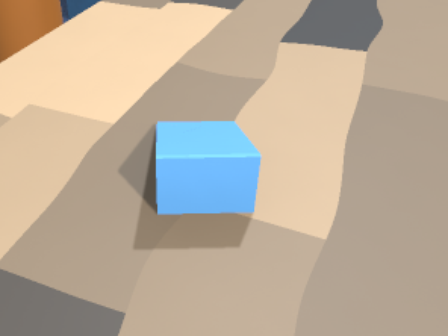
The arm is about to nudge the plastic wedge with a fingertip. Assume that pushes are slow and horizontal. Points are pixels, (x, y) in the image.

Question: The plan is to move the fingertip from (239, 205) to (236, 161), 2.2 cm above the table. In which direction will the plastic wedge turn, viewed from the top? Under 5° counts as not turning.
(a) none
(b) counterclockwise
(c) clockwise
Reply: b
